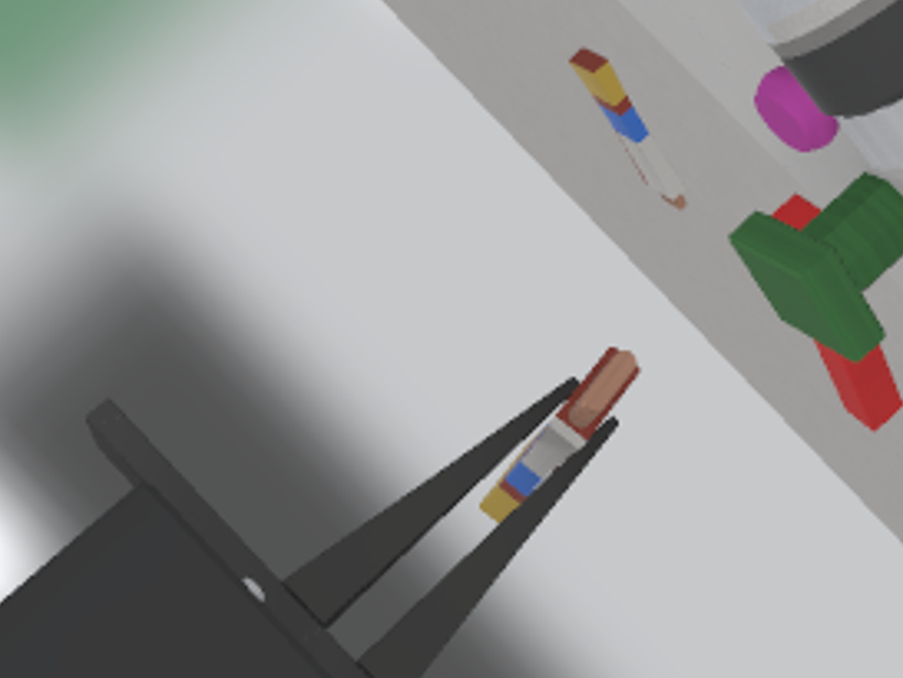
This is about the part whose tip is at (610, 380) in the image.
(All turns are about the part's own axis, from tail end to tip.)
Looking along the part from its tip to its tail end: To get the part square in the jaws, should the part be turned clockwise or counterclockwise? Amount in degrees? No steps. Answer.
clockwise, 8°
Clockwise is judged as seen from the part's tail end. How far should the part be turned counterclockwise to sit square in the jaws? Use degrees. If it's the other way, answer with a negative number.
8
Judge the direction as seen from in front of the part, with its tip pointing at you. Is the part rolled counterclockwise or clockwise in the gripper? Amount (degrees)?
counterclockwise, 8°
